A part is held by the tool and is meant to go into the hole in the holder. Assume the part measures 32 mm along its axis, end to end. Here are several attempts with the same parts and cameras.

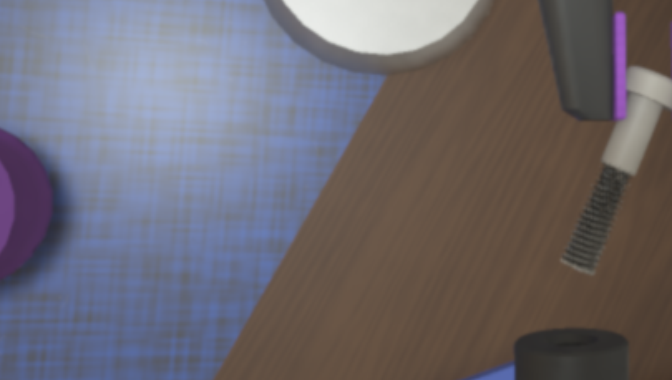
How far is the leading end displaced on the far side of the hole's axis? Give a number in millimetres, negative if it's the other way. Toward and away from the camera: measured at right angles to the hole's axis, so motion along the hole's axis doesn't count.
-2
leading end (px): (577, 267)
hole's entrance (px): (571, 339)
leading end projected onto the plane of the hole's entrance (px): (577, 342)

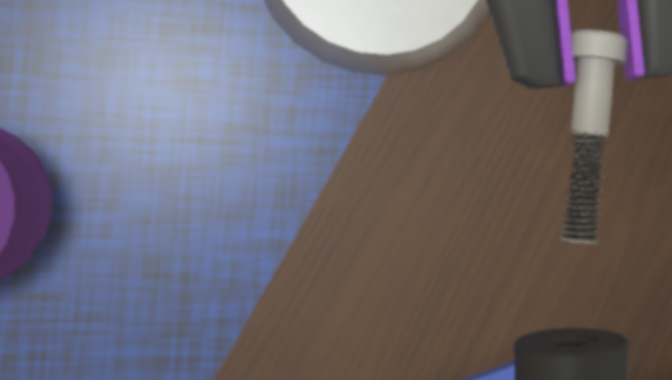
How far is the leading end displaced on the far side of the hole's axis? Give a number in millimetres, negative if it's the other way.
-3
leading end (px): (579, 241)
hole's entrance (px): (571, 339)
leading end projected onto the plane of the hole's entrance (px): (580, 344)

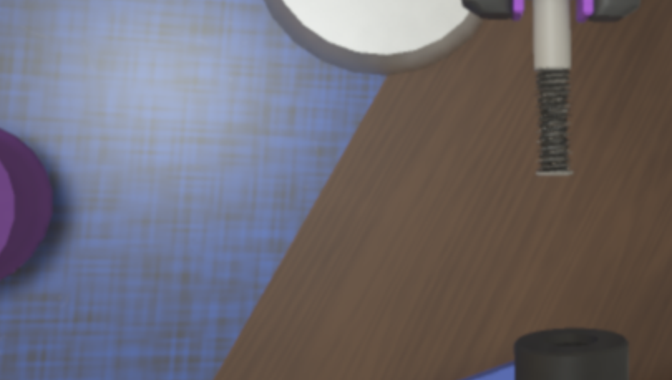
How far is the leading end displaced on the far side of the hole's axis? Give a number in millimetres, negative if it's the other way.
-2
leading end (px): (554, 174)
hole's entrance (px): (571, 339)
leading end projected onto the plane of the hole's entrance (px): (555, 342)

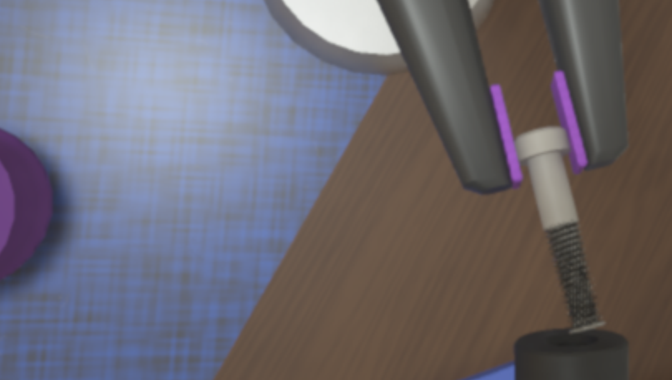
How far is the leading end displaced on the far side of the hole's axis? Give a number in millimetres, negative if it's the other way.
0
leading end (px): (587, 329)
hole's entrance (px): (571, 339)
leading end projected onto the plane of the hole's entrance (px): (587, 338)

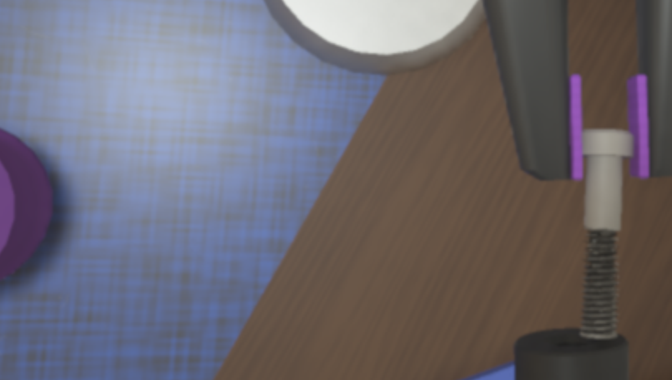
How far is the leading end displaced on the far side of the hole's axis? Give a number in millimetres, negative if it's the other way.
+1
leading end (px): (598, 335)
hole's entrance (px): (571, 339)
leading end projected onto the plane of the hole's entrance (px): (598, 338)

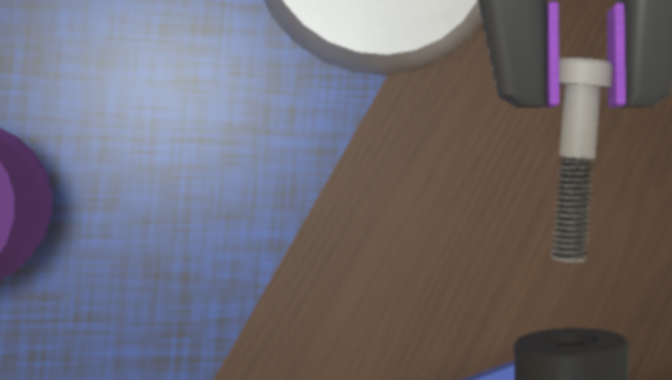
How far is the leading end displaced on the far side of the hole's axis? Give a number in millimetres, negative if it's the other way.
+3
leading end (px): (568, 259)
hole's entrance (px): (571, 339)
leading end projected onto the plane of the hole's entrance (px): (569, 335)

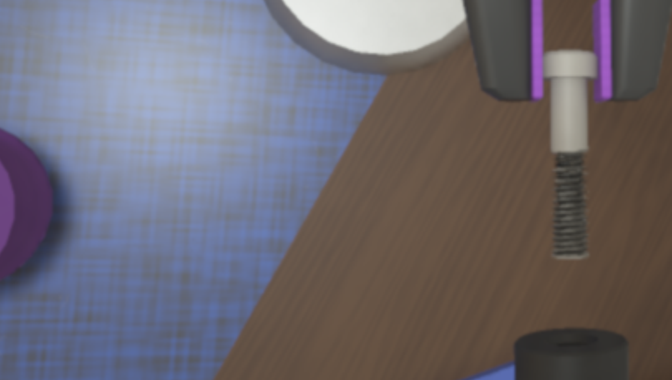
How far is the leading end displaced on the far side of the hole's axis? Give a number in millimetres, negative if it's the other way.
0
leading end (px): (570, 256)
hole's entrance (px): (571, 339)
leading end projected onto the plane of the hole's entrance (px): (571, 339)

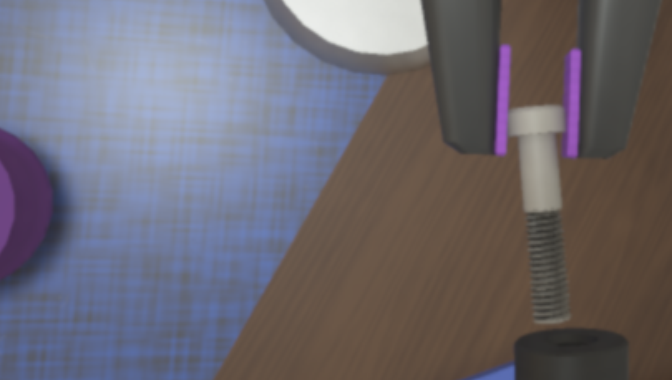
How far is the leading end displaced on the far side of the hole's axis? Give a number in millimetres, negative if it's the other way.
-4
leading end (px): (552, 319)
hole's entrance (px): (571, 339)
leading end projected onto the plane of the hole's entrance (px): (552, 346)
